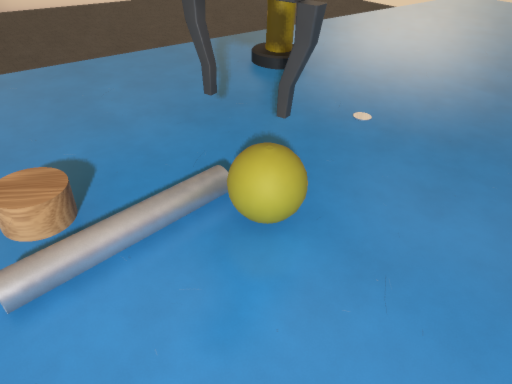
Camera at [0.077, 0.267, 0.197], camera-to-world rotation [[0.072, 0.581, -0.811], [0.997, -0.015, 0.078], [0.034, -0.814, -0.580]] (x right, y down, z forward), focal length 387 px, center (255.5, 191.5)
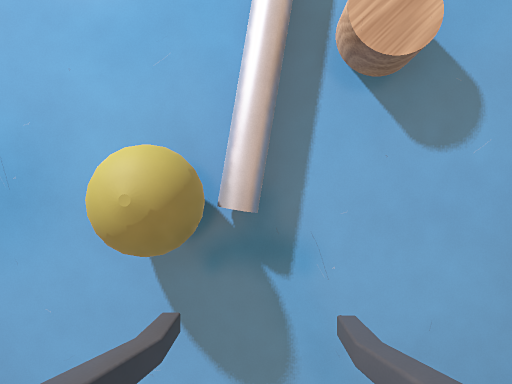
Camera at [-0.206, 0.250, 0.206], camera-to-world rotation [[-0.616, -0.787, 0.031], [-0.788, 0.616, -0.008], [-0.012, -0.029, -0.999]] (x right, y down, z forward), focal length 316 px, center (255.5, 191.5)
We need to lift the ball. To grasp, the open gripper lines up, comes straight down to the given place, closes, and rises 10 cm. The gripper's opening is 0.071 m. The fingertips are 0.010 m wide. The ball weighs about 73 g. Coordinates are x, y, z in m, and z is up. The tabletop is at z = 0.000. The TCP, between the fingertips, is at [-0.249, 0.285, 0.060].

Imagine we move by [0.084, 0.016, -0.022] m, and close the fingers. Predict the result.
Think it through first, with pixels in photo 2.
Open fingertips: [72, 200] and [204, 201]
Their height above the table: 0.038 m
Way in: clear.
The fingers overlap it by 0.024 m from their tips.
Width at the pads: 0.059 m
Once gripped, the pads press on it about 10° from head-on.
Weight: about 73 g
Center of mass: [148, 200], 0.000 m horizontally from the middle of where it's gripped
The pads can hold that.
Answer: It's held firmly, and lifts cleanly.

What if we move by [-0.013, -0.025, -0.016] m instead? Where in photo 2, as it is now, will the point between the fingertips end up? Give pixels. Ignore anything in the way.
[314, 301]
